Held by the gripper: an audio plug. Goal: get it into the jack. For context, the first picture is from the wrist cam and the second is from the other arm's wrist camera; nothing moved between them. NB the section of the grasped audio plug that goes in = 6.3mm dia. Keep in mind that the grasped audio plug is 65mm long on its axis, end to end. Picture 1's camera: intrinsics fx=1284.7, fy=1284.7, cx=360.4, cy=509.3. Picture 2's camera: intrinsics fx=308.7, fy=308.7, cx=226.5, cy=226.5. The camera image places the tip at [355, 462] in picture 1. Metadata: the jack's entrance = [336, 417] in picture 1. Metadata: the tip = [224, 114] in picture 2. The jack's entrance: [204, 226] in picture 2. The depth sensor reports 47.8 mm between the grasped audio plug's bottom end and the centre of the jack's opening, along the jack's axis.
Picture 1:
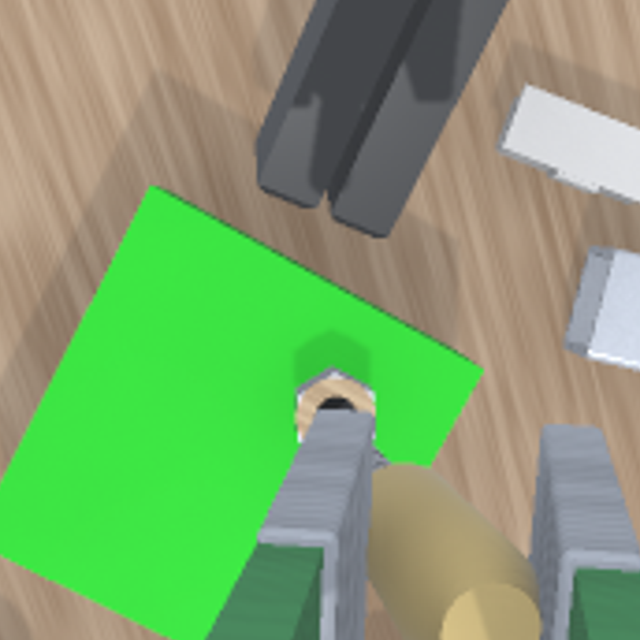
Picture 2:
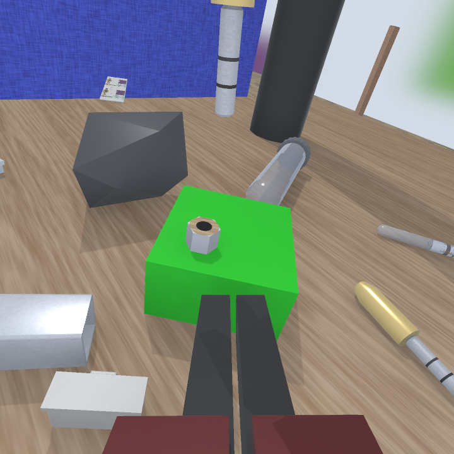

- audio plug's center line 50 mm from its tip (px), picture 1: [446, 576]
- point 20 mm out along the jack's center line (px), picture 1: [342, 438]
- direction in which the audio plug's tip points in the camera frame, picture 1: [-0.16, -0.23, 0.96]
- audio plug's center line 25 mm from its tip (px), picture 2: [230, 26]
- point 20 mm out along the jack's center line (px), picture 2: [210, 185]
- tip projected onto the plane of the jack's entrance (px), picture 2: [205, 228]
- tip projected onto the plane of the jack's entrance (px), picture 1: [337, 407]
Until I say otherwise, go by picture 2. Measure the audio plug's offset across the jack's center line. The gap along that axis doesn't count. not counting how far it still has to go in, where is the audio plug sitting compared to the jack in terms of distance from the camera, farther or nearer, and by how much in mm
nearer, 1.5 mm
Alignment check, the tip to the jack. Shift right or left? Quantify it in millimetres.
left, 0.5 mm
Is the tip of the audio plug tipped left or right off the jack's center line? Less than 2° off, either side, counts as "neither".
right
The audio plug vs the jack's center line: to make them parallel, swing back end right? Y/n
yes
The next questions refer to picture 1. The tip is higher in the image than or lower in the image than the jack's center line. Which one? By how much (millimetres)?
higher, 1.6 mm
